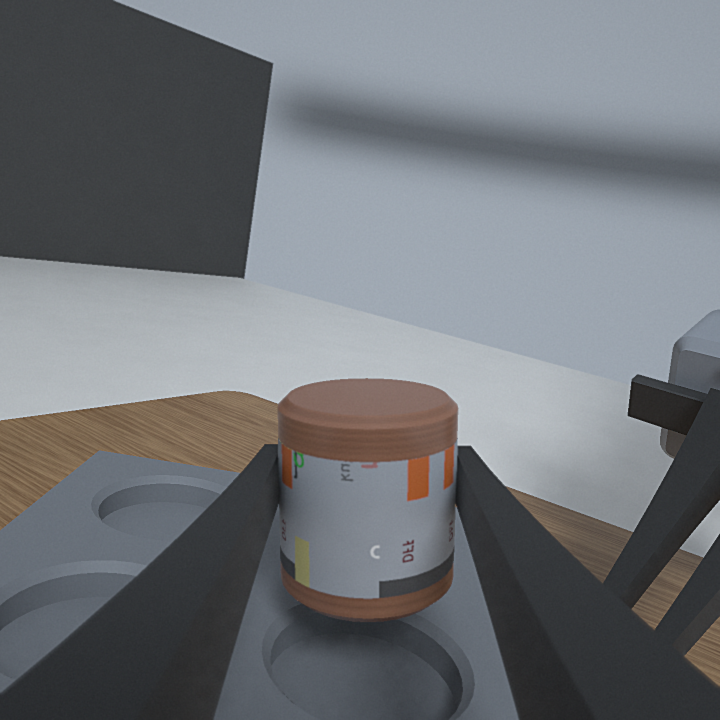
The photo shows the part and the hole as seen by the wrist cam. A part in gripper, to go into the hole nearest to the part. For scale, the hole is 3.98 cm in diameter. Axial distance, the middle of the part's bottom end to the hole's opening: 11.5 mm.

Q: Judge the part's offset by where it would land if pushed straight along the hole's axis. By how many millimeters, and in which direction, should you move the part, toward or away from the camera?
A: 10 mm toward the camera

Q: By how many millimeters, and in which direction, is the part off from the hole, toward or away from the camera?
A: 10 mm away from the camera

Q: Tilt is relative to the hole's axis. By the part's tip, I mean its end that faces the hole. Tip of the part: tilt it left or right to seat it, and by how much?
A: Left by 9°

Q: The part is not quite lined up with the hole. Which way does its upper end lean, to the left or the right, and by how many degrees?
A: To the left, 9°

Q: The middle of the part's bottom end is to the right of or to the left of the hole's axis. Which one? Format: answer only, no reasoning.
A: Left
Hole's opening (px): (368, 656)
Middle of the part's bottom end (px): (366, 578)
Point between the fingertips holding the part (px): (367, 465)
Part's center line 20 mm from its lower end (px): (367, 491)
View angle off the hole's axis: 56 deg
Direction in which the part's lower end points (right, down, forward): [0.00, 0.98, 0.18]
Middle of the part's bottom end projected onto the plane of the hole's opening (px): (358, 626)
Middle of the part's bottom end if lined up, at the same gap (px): (378, 605)
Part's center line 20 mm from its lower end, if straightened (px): (382, 492)
